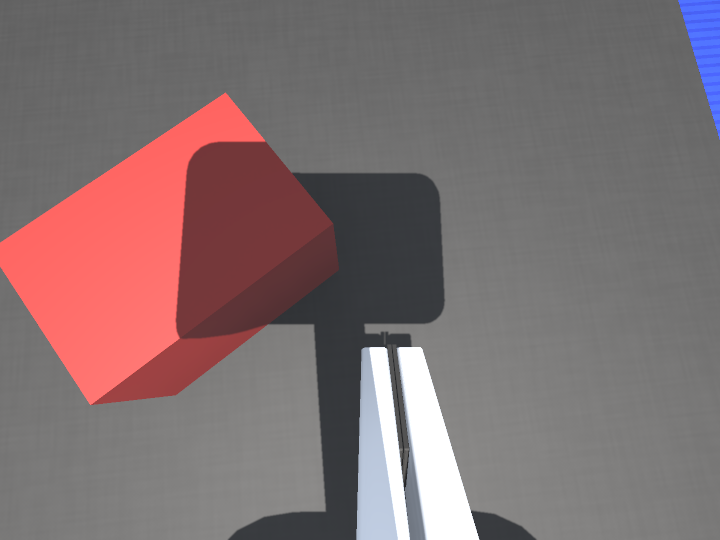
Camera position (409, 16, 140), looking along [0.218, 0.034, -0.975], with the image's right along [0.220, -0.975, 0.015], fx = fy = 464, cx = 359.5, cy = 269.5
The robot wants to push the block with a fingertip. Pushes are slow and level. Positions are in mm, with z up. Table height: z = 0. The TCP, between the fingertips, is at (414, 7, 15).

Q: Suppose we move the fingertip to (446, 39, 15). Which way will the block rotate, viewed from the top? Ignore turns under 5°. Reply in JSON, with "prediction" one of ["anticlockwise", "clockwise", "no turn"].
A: {"prediction": "anticlockwise"}

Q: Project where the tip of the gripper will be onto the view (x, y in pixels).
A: (304, 224)

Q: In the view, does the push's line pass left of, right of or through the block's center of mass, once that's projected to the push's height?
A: Right of it

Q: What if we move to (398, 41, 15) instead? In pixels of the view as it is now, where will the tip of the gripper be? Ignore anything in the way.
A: (252, 393)

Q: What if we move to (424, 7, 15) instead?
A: (398, 324)
